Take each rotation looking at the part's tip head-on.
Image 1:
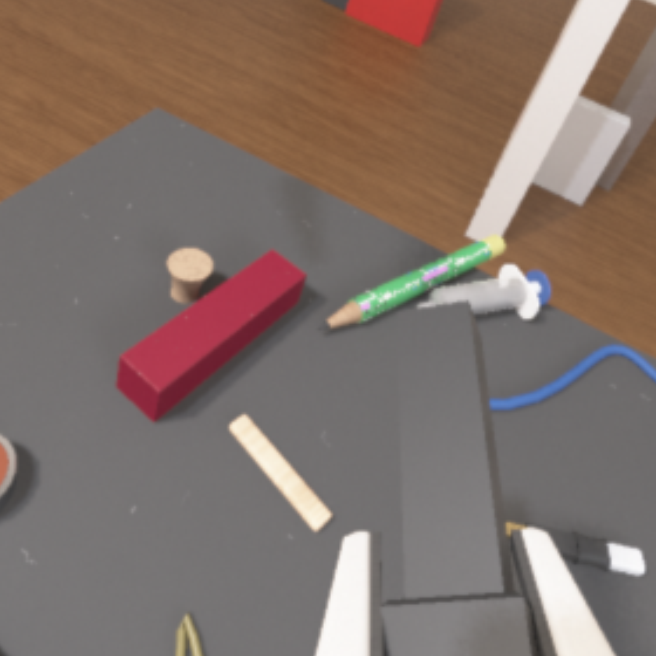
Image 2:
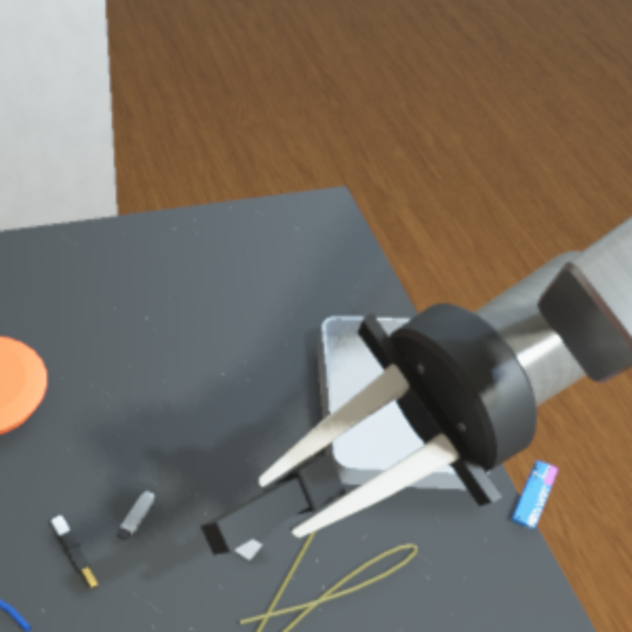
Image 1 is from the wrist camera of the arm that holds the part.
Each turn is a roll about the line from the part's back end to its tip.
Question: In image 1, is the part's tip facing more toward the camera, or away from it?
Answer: Away
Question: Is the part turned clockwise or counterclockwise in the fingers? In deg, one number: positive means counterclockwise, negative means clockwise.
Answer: -16
